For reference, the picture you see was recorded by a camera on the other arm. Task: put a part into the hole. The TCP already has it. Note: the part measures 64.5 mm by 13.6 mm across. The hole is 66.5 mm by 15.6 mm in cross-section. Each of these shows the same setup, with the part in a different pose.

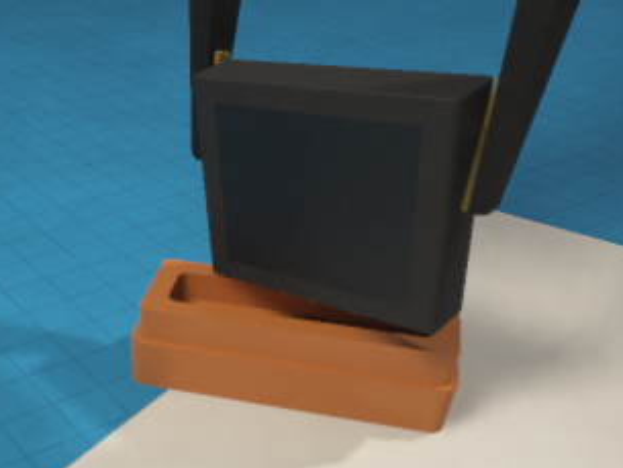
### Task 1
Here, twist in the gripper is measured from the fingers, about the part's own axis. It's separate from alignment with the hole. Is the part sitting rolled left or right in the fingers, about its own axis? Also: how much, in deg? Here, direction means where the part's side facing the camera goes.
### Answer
Left, 1 deg
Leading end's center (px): (326, 288)
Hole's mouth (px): (299, 303)

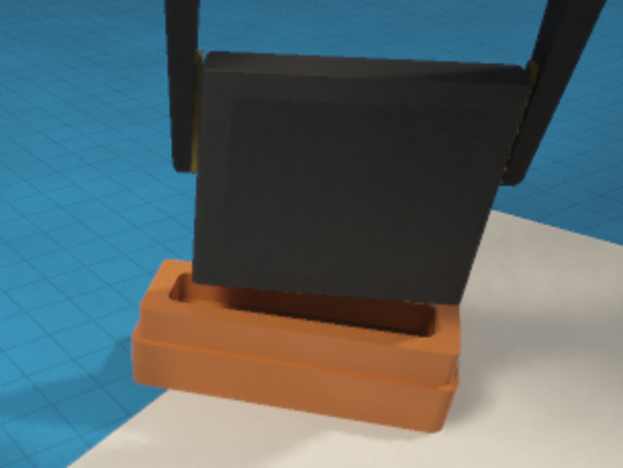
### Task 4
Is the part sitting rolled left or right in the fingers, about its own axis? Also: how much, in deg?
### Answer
Left, 3 deg
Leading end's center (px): (323, 281)
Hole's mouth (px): (299, 303)

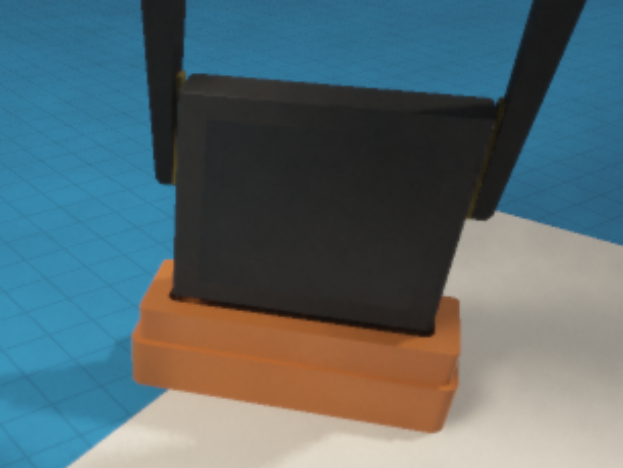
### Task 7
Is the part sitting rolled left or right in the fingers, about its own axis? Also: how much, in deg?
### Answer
0 deg
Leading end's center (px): (300, 299)
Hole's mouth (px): (299, 303)

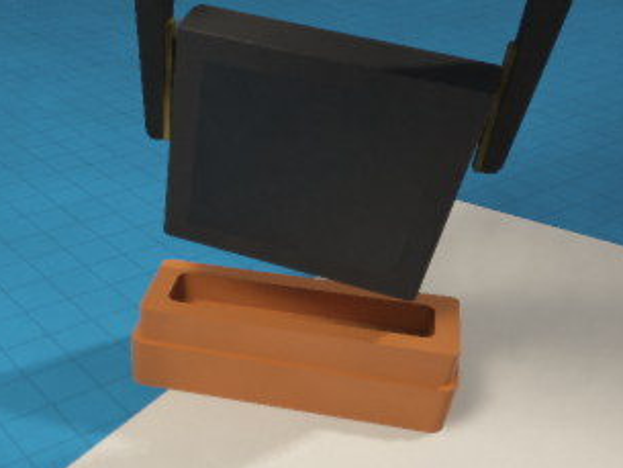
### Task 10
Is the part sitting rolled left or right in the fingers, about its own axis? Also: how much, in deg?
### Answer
Left, 7 deg
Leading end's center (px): (290, 252)
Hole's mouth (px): (299, 303)

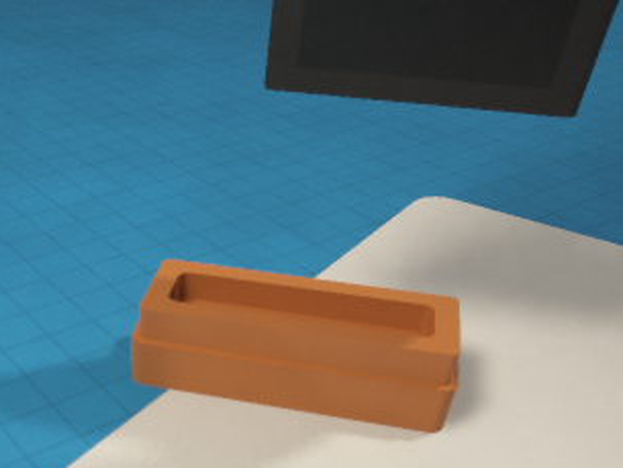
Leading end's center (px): (414, 93)
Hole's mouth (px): (299, 303)

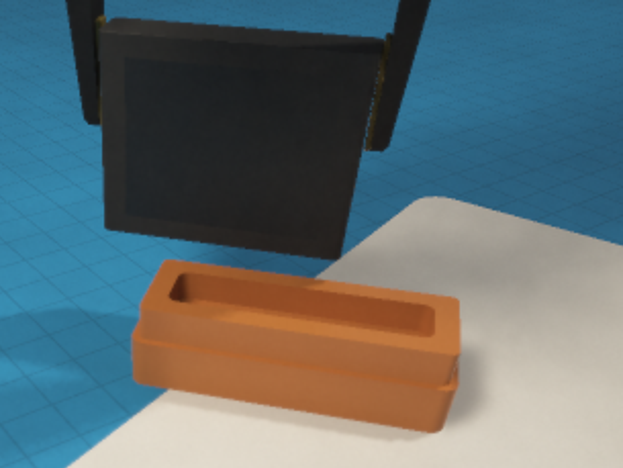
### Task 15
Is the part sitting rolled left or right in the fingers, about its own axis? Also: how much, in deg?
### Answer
0 deg
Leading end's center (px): (222, 234)
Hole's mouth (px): (299, 303)

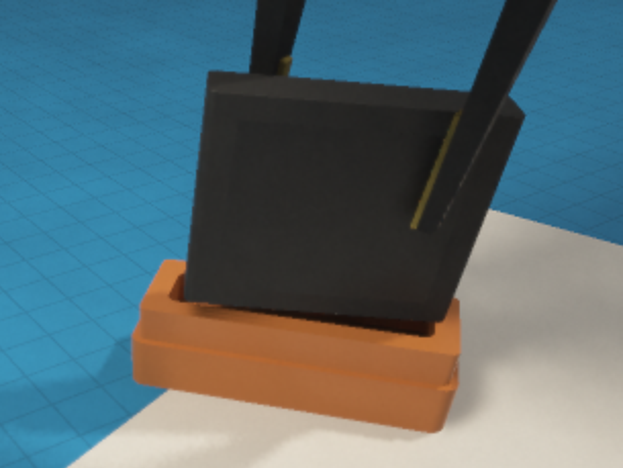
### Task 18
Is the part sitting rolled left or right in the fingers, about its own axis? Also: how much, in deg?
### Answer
Right, 28 deg
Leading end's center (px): (312, 298)
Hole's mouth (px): (299, 303)

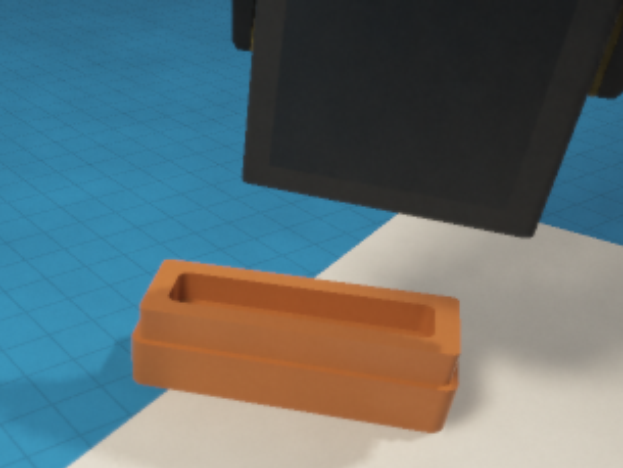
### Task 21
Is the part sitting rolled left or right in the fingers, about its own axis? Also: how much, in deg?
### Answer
0 deg
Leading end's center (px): (384, 196)
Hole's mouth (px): (299, 303)
